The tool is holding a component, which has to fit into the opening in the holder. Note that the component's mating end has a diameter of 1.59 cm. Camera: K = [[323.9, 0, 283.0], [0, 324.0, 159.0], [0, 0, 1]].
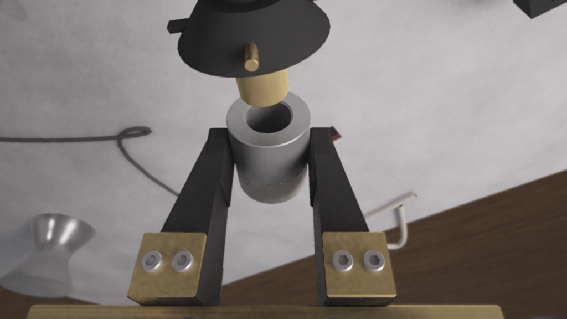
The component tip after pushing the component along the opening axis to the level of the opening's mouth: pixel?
(266, 119)
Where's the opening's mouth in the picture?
(268, 115)
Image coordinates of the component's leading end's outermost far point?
(263, 77)
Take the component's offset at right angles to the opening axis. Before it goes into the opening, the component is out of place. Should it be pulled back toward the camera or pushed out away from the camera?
Pushed out
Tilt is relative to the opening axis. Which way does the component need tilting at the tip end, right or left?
Left
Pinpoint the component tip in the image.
(264, 91)
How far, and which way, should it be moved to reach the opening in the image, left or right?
1 mm right
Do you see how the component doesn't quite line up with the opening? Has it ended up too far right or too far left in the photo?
It's ended up too far left.
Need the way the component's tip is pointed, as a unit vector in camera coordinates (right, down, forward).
[0.11, 0.63, 0.77]
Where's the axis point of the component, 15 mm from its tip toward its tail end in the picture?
(256, 49)
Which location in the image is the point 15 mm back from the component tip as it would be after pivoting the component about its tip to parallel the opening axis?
(261, 49)
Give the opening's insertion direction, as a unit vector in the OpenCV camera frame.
[0.02, 0.62, 0.78]
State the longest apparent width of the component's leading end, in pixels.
47
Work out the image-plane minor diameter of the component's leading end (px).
29
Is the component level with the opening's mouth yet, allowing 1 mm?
No
